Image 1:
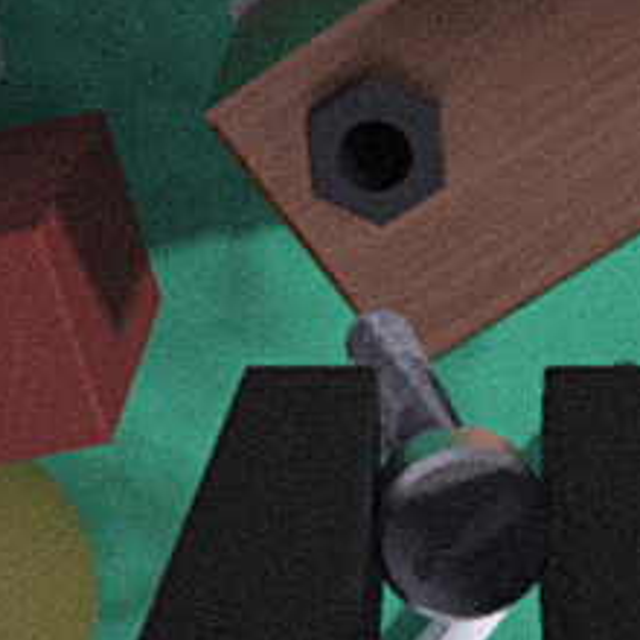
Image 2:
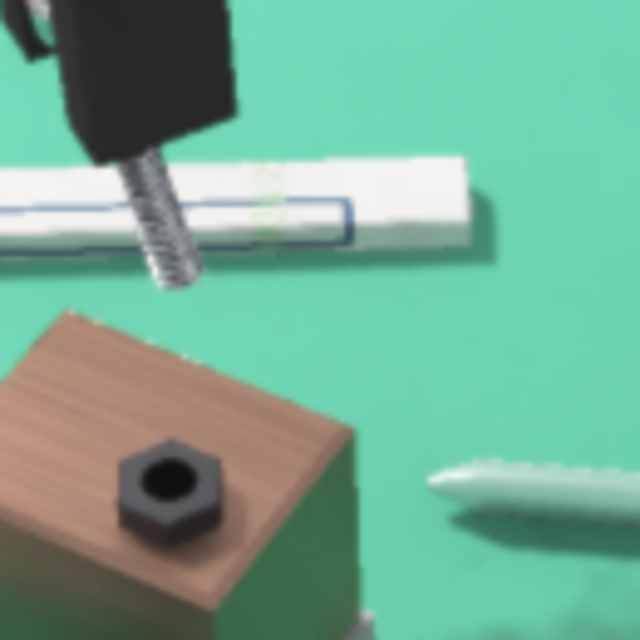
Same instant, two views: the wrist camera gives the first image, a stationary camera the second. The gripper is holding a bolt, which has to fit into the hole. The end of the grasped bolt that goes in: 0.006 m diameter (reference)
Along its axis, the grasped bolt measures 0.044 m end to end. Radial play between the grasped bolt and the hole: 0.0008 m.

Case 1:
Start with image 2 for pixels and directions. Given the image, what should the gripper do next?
Tilt the bolt's back end 12 degrees right and 6 degrees to the near side, pivoting on its tip. Shift the bolt 3.7 mm left and 3.1 mm to the near side. Then push it straight in.
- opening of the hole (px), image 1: (375, 156)
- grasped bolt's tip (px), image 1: (379, 342)
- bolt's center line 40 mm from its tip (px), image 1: (455, 512)
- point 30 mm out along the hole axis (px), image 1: (360, 277)
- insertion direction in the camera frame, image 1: [0.00, -0.46, 0.89]
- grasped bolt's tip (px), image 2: (181, 276)
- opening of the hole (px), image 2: (169, 480)
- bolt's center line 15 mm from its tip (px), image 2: (147, 182)
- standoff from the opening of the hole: 33.1 mm
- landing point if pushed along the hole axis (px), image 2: (196, 459)
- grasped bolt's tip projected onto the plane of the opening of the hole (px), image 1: (392, 199)

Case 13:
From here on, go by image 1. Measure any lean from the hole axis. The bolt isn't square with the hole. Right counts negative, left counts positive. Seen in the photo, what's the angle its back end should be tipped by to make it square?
8°
